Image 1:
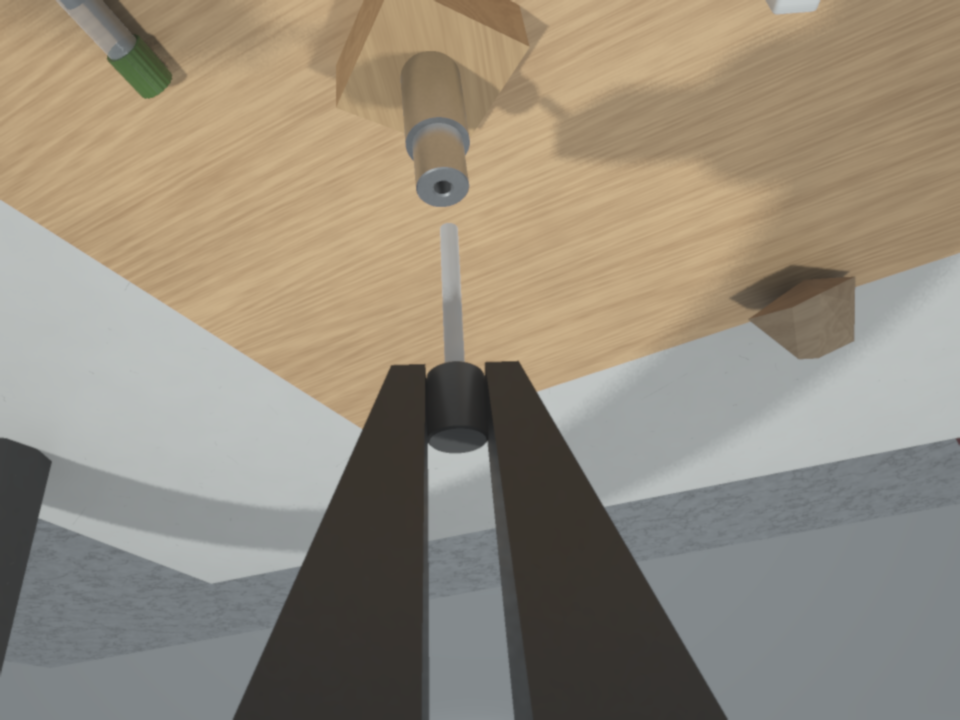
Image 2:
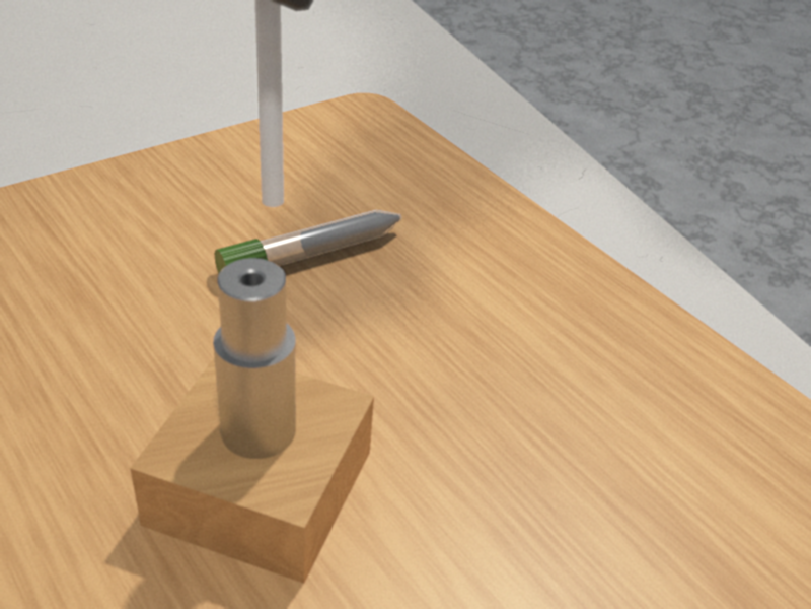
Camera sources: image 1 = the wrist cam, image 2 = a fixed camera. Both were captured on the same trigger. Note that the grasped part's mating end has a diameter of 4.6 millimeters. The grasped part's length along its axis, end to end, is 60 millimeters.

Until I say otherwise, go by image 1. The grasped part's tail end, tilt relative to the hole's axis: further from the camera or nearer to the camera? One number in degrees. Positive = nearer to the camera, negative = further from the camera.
0

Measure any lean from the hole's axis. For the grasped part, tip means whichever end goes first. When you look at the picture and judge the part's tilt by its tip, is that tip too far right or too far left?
The tip is too far right.

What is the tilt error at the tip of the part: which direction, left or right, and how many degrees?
Right, 3°

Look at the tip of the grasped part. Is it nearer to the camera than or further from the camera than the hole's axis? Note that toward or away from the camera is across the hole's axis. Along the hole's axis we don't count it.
nearer

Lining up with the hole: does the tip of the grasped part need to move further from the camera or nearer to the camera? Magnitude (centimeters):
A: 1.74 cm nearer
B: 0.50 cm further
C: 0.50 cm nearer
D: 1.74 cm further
B

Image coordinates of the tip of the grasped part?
(448,229)

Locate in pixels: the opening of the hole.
(442,188)

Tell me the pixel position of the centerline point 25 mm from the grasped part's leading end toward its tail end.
(452,306)

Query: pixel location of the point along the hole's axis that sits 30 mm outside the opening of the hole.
(452,271)

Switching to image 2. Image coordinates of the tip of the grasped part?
(272,201)

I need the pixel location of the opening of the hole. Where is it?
(251,277)

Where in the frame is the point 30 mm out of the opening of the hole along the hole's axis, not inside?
(246,159)

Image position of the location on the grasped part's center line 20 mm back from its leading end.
(270,111)

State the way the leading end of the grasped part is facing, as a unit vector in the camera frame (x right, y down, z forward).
[-0.07, 0.79, 0.60]

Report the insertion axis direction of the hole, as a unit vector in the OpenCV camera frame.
[-0.08, 0.76, 0.64]

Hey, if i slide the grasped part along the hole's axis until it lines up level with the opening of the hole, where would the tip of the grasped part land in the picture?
(274,277)

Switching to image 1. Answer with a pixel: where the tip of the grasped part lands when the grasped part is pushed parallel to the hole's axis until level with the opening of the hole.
(442,175)
